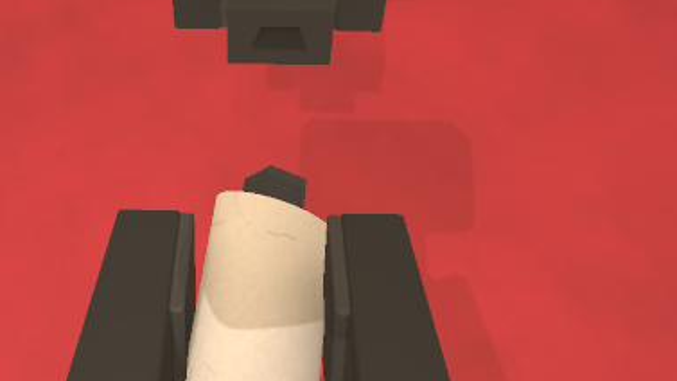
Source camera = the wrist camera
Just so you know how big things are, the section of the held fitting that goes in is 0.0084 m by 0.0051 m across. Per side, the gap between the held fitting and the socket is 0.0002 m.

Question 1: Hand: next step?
Swing the held fitting's rear end 6.8 deg to the right, pivoting on its tip. Twist it 26.1 deg anticlockwise, as seen from its rear end. Then push it straight in.
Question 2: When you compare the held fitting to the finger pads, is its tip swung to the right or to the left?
Right
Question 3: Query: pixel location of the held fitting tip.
(280, 179)
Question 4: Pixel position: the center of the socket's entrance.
(279, 38)
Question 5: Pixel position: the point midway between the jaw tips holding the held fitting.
(259, 270)
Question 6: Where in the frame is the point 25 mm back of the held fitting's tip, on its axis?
(255, 359)
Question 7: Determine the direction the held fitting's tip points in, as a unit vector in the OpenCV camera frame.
[0.13, -0.73, 0.67]
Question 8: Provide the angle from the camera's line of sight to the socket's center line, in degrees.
50.2 deg
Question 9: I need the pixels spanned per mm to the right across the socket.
6.5
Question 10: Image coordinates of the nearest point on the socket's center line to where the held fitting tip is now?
(280, 180)
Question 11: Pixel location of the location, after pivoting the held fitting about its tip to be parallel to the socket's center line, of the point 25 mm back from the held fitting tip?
(280, 362)
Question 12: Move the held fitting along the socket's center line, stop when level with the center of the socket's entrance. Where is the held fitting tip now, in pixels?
(279, 37)
